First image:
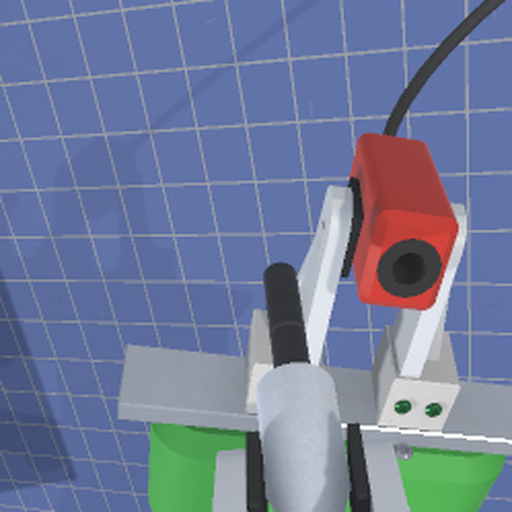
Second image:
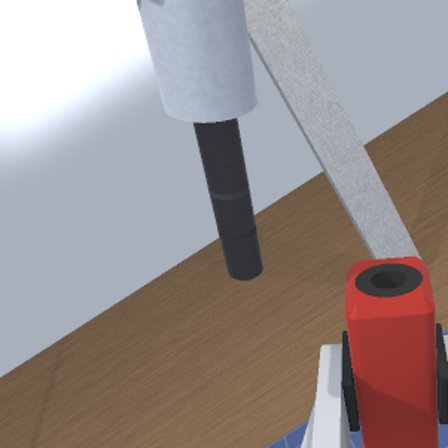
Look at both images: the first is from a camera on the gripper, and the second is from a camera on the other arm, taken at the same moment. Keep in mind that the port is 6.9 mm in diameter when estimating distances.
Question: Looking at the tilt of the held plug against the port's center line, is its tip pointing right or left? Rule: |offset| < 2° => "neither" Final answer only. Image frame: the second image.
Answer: left

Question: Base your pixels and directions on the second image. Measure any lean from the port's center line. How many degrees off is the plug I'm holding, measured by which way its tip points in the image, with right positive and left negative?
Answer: -3.3°

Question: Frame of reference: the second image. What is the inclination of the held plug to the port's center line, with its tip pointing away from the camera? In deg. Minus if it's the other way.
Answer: 9.0

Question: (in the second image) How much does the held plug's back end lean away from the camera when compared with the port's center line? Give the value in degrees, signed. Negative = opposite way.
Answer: -9.0
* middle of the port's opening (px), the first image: (409, 269)
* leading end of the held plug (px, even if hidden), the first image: (279, 272)
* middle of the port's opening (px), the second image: (388, 279)
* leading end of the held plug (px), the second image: (246, 273)
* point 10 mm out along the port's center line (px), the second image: (384, 229)
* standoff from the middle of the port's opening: 5 mm
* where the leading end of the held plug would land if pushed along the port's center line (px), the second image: (251, 295)
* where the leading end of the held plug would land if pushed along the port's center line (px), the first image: (278, 260)
